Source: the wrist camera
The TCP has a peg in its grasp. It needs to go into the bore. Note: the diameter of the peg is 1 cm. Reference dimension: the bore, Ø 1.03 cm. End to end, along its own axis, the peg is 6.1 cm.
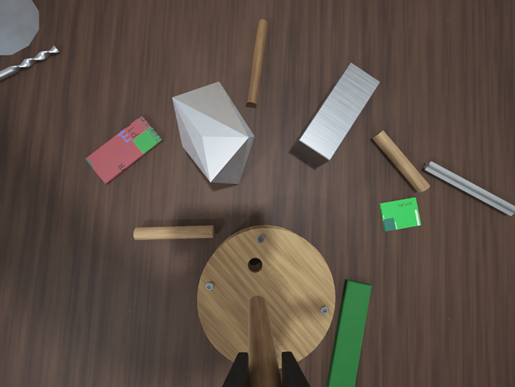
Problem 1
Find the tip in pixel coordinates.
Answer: (257, 305)
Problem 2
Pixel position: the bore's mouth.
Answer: (255, 265)
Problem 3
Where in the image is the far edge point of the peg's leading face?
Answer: (258, 314)
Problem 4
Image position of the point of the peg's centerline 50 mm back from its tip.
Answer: (264, 383)
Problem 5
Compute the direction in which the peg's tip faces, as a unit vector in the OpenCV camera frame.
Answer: [-0.04, 0.05, 1.00]
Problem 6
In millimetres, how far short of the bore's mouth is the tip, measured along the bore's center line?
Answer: 34.8 mm
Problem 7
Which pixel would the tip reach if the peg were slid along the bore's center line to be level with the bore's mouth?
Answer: (255, 281)
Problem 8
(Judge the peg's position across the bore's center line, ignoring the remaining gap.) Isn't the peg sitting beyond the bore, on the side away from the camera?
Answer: Yes
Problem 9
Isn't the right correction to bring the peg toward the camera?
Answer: Yes
